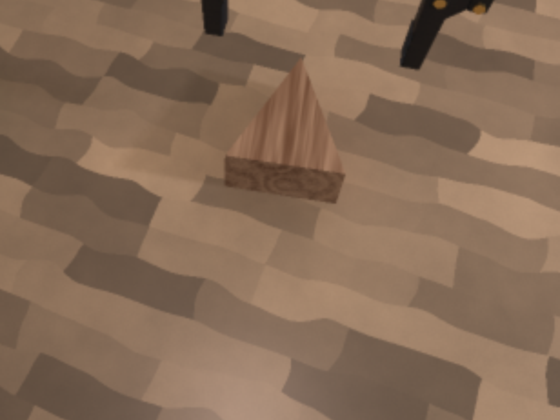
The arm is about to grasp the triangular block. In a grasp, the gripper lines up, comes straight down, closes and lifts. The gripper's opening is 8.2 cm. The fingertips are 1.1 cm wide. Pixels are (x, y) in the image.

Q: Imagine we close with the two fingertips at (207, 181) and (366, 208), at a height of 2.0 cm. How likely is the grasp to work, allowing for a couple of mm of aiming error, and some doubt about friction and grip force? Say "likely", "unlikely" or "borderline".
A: unlikely
